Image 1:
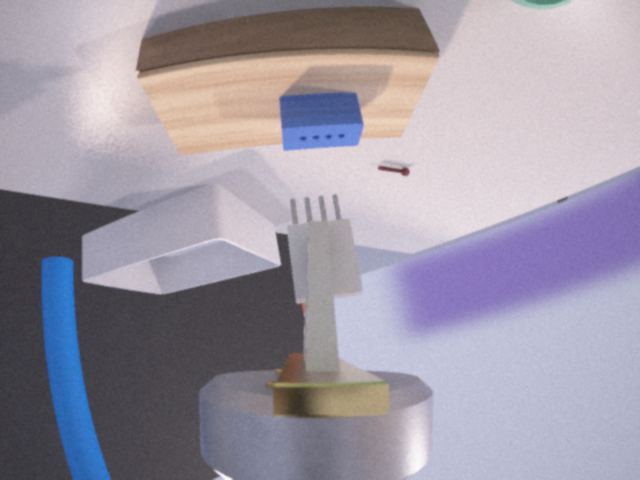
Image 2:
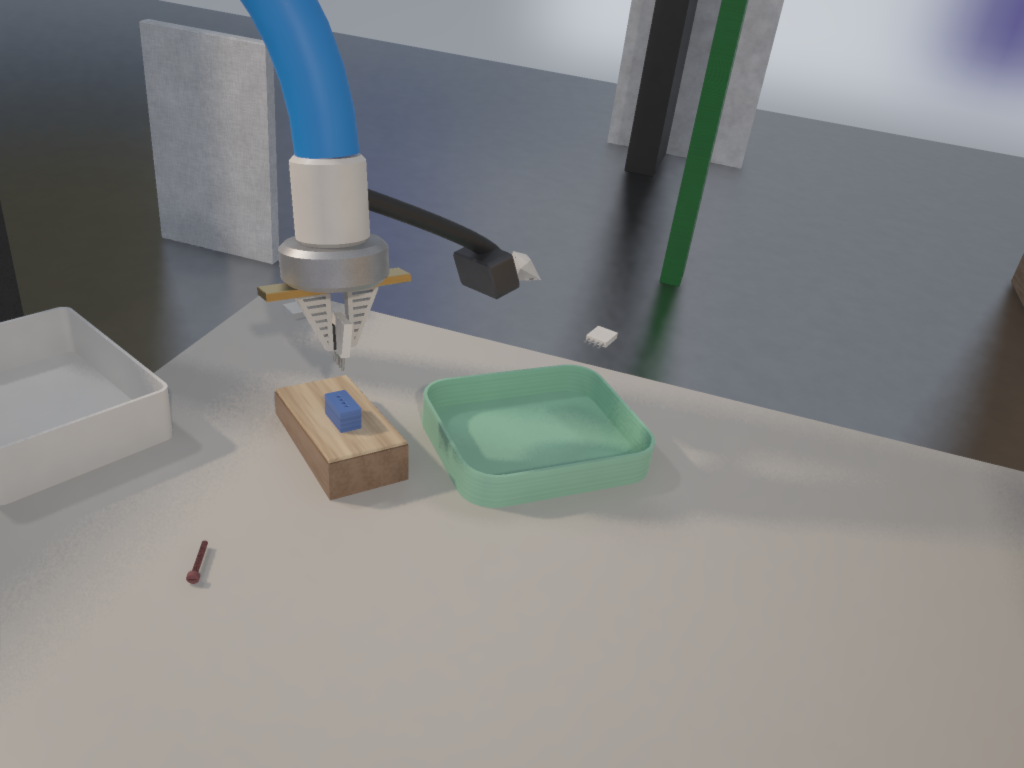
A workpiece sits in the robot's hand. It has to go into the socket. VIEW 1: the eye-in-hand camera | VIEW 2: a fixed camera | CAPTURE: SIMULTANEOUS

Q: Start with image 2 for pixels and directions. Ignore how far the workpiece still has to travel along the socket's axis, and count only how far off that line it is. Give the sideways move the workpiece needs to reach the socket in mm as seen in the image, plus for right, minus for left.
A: +2 mm

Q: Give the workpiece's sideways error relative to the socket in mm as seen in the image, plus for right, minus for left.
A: -2 mm

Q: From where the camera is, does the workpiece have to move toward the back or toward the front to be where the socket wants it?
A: front

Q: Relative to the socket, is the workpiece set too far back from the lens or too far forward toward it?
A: Too far back from the lens, 6 mm.

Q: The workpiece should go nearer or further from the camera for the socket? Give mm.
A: Nearer, 6 mm.

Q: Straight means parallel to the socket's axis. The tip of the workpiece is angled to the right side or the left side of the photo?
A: It is angled to the left side.

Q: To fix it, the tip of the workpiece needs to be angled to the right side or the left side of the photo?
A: It needs to be angled to the right side.

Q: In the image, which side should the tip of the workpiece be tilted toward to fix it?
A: Right
